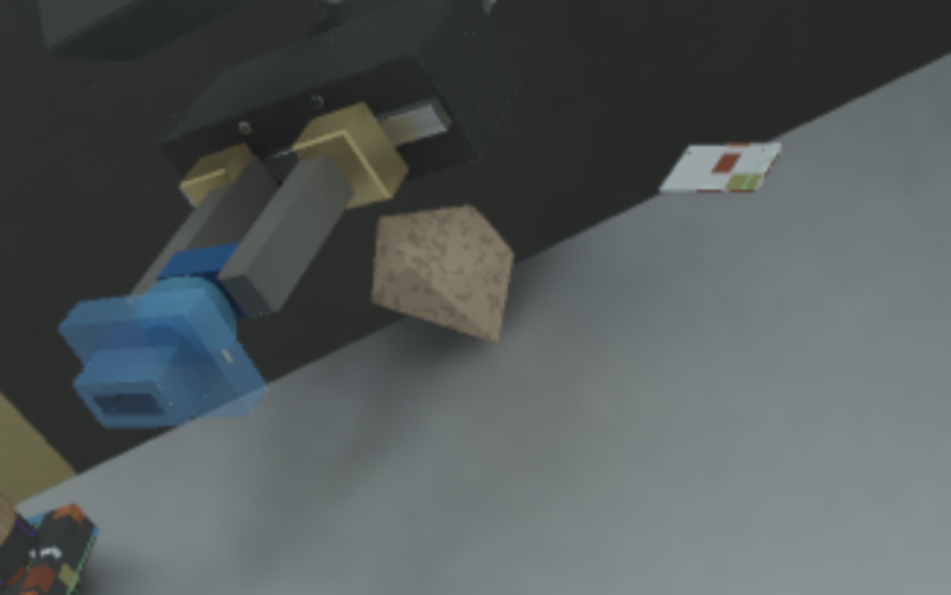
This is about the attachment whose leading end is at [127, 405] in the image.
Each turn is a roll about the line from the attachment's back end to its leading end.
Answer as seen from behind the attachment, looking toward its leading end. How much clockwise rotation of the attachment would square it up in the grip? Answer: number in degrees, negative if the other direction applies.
6
